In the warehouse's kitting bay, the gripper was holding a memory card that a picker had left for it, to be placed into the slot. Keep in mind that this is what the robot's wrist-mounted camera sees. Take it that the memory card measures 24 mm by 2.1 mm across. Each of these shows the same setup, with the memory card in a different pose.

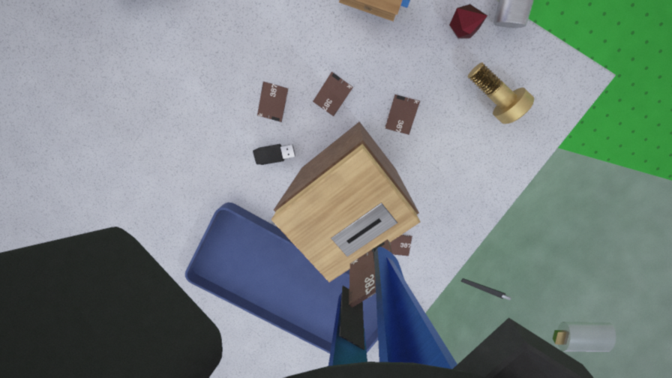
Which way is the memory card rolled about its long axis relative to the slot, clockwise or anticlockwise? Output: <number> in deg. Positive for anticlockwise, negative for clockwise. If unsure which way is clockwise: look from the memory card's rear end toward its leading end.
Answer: -1
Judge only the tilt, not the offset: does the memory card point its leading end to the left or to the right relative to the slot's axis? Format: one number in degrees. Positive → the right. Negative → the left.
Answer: 0
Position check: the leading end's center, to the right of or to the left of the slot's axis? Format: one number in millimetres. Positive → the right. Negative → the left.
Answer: 2
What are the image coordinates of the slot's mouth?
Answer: (363, 231)
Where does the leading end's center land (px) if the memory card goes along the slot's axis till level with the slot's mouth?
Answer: (367, 230)
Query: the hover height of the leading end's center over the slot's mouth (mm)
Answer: 25

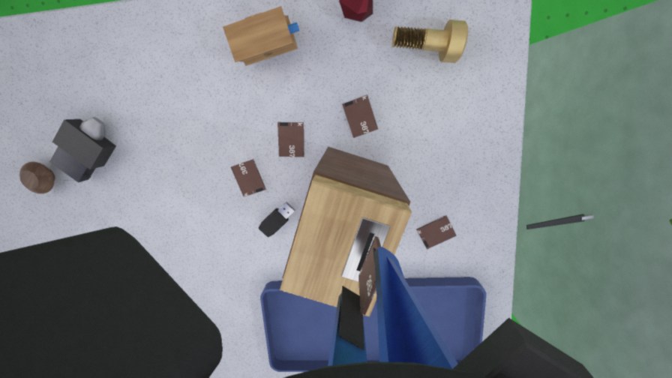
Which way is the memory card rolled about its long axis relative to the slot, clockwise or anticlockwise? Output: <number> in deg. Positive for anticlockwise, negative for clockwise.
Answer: -2
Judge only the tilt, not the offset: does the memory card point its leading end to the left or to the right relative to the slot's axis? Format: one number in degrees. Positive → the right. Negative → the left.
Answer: -1
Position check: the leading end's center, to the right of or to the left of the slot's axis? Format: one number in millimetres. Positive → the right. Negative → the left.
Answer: 1
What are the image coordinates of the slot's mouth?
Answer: (365, 252)
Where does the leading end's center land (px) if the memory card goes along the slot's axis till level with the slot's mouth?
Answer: (367, 247)
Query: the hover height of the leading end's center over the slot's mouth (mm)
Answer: 11

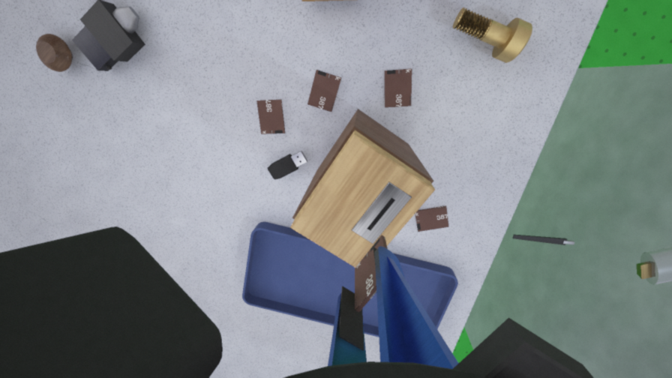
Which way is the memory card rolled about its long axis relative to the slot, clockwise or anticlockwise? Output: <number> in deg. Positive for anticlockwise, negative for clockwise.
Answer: 0
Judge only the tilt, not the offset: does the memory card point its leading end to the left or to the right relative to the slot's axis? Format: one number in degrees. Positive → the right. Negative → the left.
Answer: -2
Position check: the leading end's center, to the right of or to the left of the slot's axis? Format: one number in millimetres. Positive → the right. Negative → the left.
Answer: -8
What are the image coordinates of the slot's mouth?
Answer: (380, 214)
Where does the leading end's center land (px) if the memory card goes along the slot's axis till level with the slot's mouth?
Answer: (368, 228)
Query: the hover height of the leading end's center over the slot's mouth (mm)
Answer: 27

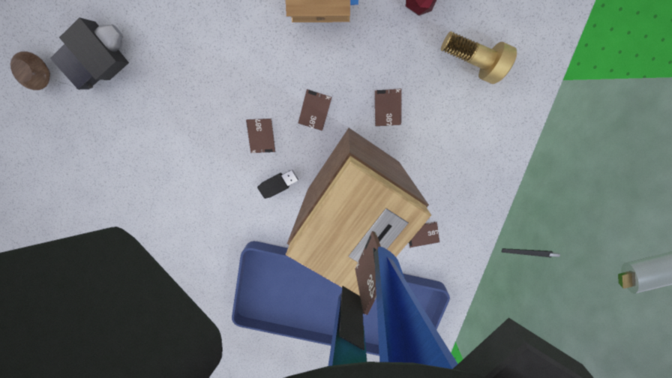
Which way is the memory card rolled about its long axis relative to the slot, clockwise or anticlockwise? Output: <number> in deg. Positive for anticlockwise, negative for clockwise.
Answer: 14
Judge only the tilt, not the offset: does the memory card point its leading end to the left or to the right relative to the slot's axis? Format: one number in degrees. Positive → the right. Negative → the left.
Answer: -5
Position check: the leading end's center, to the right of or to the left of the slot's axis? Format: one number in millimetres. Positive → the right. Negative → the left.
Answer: -8
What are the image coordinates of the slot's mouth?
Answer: (377, 240)
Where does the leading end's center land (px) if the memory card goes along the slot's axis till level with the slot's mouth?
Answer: (363, 232)
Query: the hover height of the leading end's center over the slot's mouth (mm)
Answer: 20

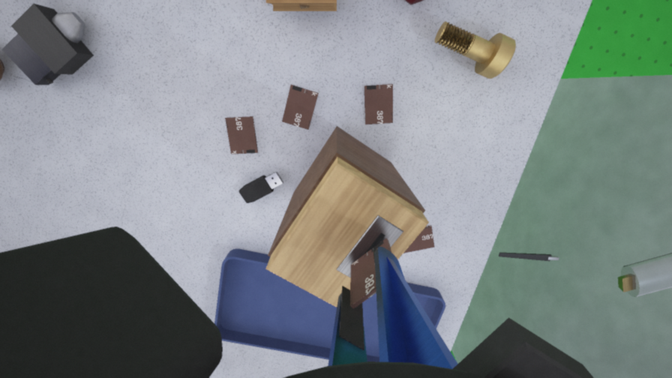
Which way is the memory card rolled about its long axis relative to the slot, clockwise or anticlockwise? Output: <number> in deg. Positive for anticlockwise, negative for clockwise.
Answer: -14
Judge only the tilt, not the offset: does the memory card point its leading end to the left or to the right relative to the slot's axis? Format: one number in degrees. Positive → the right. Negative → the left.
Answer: 3
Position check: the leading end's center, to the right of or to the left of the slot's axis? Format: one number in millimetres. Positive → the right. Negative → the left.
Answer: 0
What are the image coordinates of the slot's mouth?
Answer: (369, 251)
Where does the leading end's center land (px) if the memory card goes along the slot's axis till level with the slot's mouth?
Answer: (369, 251)
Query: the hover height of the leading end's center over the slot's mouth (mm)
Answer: 1

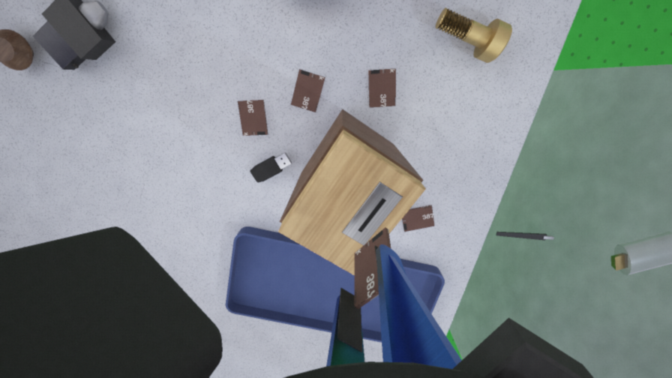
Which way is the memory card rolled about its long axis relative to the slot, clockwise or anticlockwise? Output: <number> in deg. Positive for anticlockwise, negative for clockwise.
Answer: -4
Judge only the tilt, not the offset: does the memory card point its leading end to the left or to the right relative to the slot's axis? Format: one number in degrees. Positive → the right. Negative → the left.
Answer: 5
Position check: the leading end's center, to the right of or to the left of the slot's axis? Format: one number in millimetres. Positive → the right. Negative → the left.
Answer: -3
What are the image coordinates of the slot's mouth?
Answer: (371, 215)
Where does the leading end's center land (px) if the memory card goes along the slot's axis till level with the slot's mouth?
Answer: (367, 221)
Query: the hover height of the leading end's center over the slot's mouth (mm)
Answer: 23

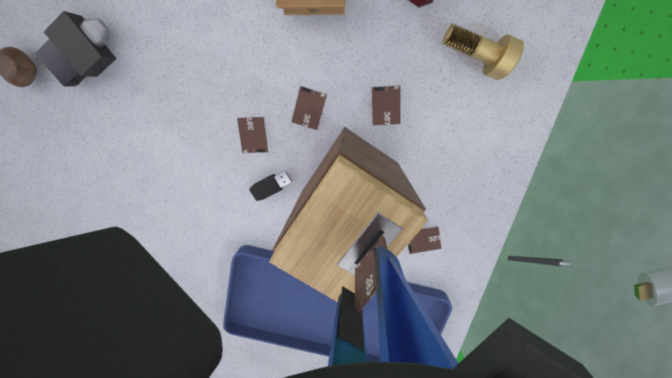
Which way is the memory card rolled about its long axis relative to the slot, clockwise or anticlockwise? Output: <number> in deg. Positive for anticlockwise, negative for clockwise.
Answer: 0
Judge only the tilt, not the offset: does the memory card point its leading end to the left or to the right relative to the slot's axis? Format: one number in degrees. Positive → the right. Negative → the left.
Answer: 0
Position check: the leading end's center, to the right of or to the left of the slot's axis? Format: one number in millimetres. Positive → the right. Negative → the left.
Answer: 0
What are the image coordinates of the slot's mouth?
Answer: (369, 247)
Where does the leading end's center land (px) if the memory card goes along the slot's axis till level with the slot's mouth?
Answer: (369, 247)
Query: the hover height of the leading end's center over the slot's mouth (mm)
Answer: 5
